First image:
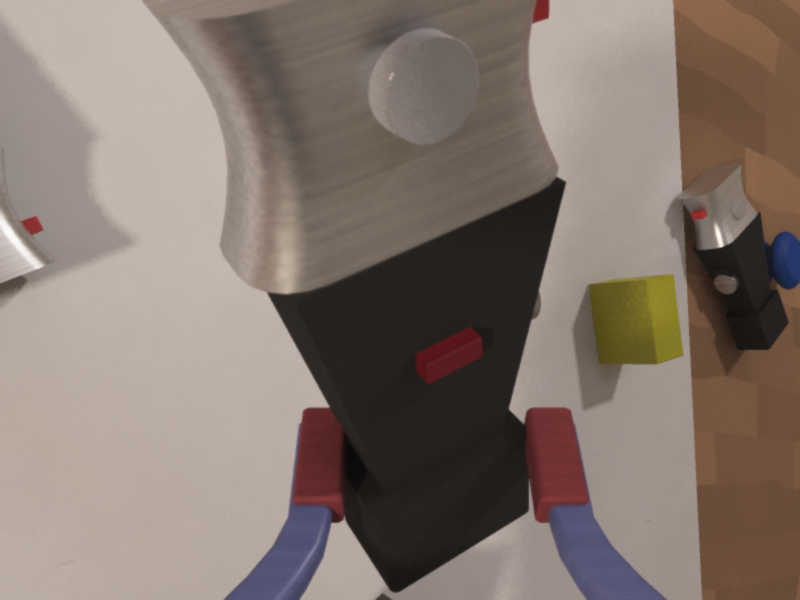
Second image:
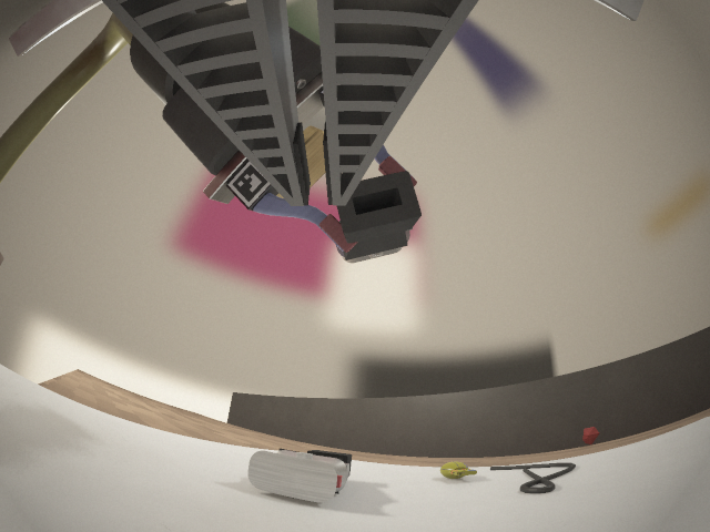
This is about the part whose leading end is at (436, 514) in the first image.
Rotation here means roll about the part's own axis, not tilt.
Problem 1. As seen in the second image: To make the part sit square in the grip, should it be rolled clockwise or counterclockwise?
Counterclockwise
